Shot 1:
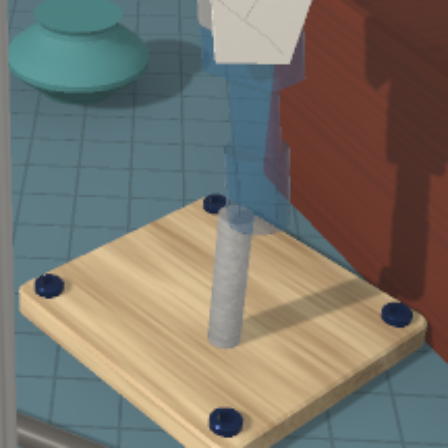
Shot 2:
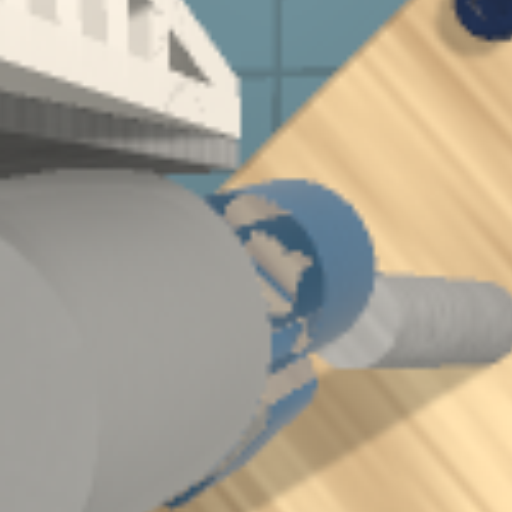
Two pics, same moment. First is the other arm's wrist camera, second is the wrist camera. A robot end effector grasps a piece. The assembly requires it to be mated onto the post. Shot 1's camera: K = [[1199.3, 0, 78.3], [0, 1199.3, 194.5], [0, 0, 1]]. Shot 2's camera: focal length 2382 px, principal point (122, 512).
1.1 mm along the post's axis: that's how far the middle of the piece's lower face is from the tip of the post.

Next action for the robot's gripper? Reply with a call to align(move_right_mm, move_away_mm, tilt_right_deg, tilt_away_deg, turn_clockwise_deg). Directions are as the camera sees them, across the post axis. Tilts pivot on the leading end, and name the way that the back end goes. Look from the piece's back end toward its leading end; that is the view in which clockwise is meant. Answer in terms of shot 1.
align(-4.3, 3.1, 8, -6, 0)
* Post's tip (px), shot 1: (236, 214)
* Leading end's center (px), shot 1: (259, 221)
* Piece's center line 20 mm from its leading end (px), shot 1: (254, 121)
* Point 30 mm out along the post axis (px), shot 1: (250, 72)
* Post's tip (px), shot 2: (351, 319)
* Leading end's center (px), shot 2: (291, 265)
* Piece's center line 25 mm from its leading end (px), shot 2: (185, 306)
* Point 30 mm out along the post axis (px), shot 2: (169, 314)
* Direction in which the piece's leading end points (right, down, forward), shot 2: [0.31, -0.19, 0.93]
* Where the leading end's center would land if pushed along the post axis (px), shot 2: (297, 266)
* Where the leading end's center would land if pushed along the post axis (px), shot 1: (258, 226)
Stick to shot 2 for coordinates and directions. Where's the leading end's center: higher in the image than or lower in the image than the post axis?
Higher
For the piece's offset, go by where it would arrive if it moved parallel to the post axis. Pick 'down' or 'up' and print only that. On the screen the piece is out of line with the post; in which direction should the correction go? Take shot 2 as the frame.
down
